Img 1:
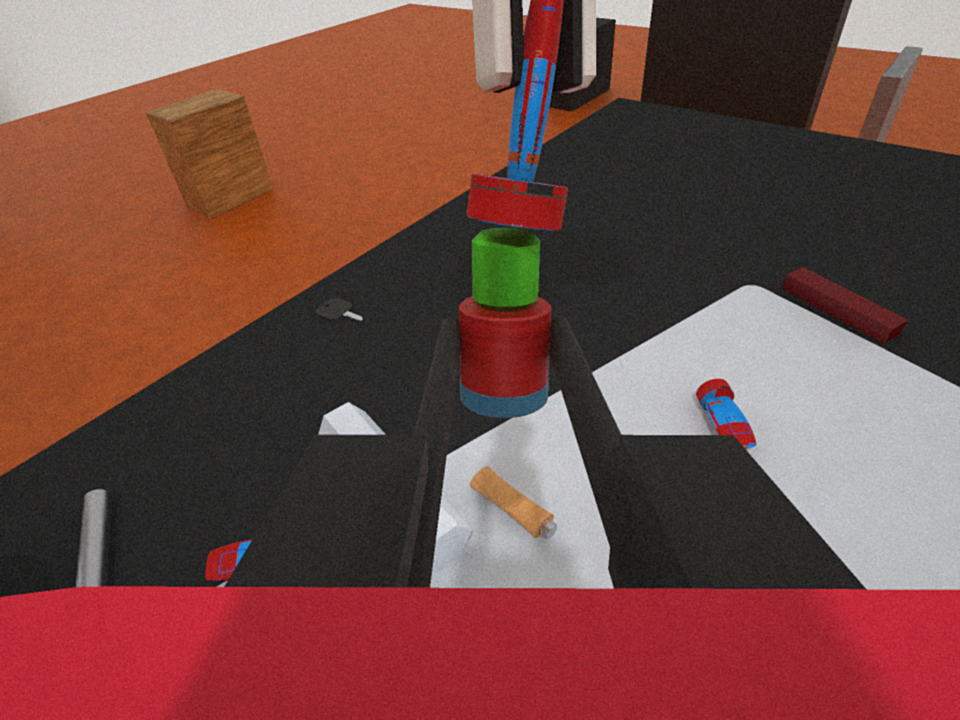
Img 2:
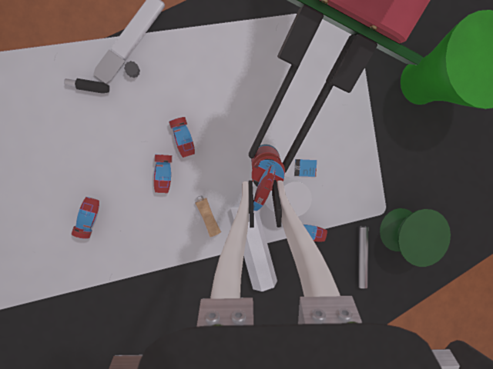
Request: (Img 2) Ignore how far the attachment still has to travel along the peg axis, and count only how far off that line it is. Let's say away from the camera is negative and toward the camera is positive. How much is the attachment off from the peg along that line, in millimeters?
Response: +3.5 mm
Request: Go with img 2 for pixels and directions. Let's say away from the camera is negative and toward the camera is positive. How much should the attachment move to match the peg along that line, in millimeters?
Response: -3.5 mm
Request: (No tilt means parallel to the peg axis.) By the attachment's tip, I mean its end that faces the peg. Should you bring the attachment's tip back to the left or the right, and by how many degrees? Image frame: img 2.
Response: The left, 9°
